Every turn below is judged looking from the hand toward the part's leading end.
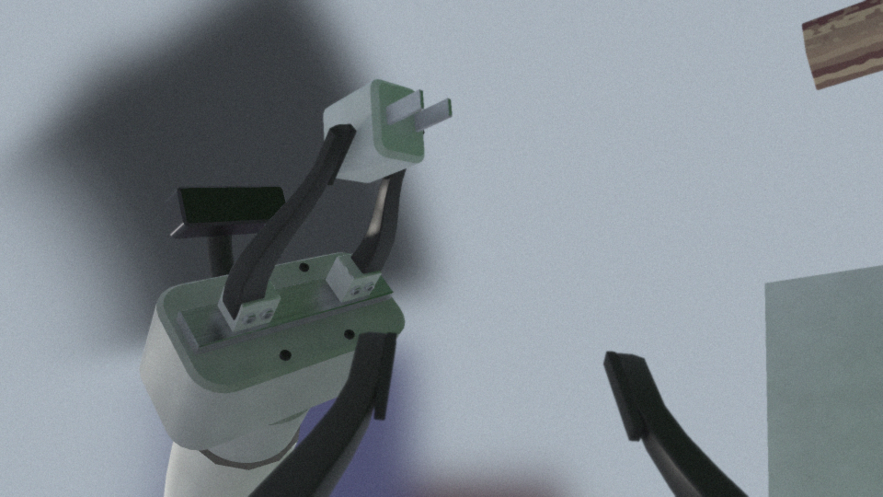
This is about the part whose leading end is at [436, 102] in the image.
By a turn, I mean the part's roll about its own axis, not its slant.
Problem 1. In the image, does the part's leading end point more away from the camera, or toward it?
Toward
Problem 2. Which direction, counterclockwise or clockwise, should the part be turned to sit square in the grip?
Clockwise
